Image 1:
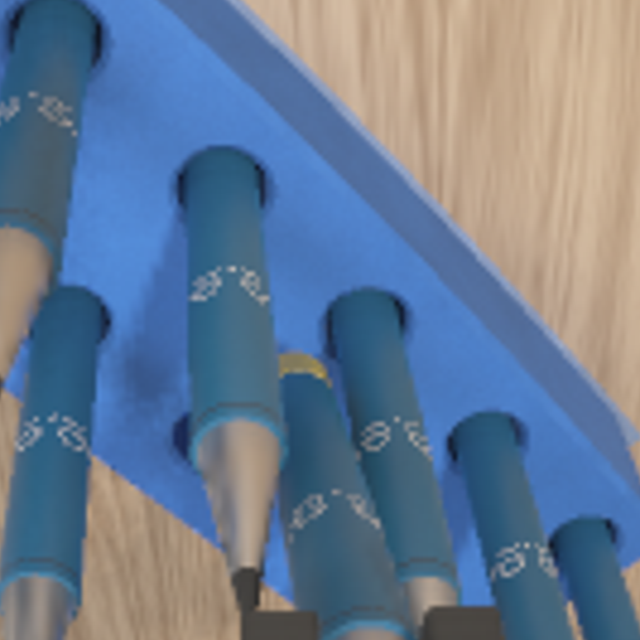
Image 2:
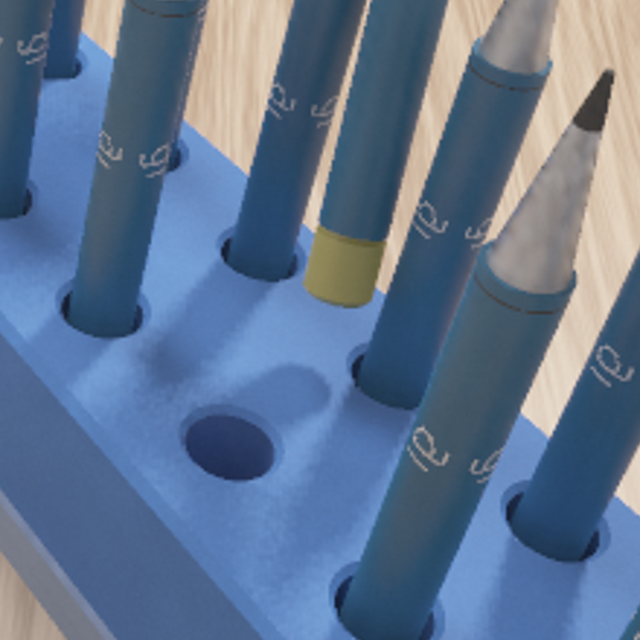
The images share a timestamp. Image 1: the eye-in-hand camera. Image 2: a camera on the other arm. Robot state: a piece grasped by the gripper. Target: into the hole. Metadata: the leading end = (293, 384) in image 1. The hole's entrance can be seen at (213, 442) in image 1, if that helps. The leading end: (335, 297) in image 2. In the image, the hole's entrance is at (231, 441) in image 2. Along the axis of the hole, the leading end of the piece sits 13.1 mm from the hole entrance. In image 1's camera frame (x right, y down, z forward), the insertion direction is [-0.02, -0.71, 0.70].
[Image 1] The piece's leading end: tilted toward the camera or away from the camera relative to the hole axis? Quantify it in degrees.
away, 20°
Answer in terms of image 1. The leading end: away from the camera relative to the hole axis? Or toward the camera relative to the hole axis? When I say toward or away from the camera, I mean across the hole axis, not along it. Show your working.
Image 1: leading end at (293, 384), hole at (213, 442)
Image 2: leading end at (335, 297), hole at (231, 441)
Let g be the gap along the axis, d the offset away from image 1's camera, and s the offset to the right in image 1
s ≈ 13.1 mm
In image 1 it looks -8.0 mm out along the axis: 0.64 g + 0.77 d - 0.04 s = -8.0
In image 2 it looks 25.2 mm out along the axis: 0.72 g - 0.68 d + 0.13 s = 25.2
Solving: g = 13.1 mm, d = -20.6 mm
Final answer: toward
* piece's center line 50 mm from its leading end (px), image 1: (327, 516)
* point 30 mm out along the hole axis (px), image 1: (218, 572)
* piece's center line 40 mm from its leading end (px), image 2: (400, 36)
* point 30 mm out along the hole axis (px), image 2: (276, 284)
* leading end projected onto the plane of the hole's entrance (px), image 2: (315, 361)
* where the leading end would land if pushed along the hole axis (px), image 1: (286, 333)
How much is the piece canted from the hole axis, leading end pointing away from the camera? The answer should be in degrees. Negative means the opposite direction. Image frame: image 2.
-20
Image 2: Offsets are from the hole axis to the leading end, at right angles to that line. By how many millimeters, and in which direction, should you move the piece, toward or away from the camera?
22.9 mm toward the camera
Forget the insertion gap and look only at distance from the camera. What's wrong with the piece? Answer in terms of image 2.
Too far from the camera.
